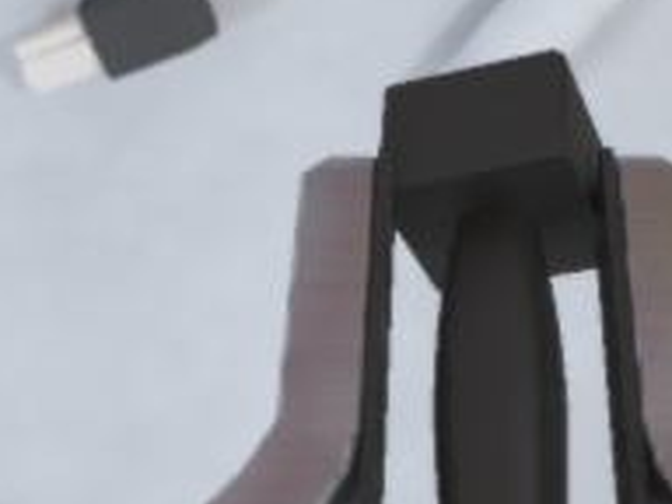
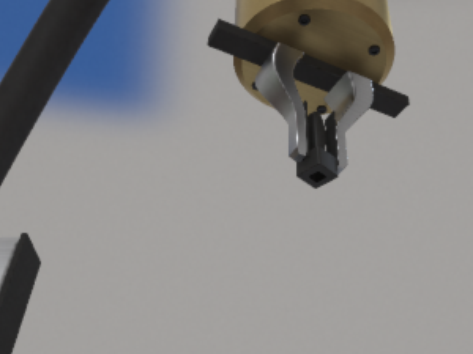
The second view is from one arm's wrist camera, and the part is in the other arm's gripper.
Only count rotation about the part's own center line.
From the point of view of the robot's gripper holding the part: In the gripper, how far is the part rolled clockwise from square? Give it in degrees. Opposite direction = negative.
-19
